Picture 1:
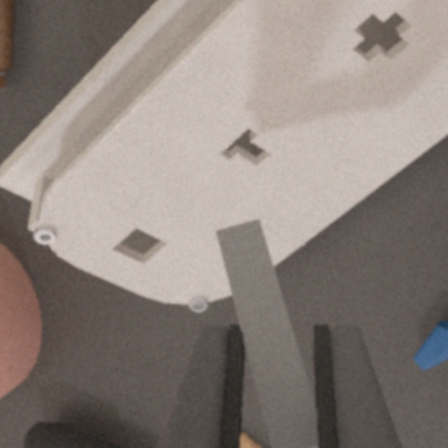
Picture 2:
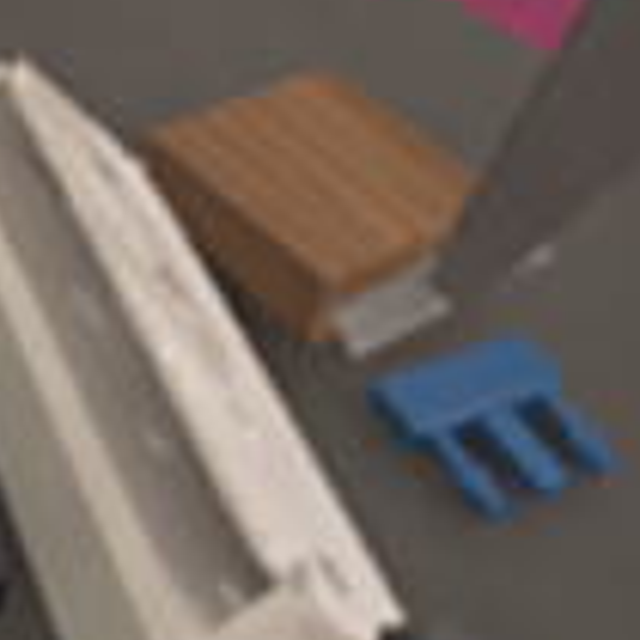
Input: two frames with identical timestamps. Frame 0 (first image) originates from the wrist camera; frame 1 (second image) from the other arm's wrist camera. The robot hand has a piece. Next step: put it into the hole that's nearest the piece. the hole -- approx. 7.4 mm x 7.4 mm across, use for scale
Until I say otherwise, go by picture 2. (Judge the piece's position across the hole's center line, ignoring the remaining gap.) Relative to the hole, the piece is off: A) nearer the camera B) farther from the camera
A
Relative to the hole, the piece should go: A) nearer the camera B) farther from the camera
B
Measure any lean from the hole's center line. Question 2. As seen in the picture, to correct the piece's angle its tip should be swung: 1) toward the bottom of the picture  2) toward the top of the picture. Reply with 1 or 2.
1
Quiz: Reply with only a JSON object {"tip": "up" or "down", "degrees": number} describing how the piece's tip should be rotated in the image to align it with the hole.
{"tip": "down", "degrees": 12}
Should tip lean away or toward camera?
away
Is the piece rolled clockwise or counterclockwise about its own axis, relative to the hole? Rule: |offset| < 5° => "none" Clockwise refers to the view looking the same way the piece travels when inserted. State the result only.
clockwise
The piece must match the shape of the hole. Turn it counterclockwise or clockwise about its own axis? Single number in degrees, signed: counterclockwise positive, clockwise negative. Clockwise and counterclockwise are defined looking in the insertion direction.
40
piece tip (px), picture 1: [239, 233]
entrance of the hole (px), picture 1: [249, 151]
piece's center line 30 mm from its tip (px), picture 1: [291, 422]
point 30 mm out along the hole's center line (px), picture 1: [269, 284]
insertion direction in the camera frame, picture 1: [-0.13, -0.65, 0.75]
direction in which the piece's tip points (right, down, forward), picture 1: [-0.27, -0.78, 0.56]
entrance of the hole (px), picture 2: [246, 417]
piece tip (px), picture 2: [343, 335]
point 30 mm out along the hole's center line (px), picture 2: [396, 299]
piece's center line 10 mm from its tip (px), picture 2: [401, 306]
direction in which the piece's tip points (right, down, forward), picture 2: [-0.89, 0.44, 0.13]
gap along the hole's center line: 20.4 mm
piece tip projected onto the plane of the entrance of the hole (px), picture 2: [239, 416]
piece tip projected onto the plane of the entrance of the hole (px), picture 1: [229, 148]
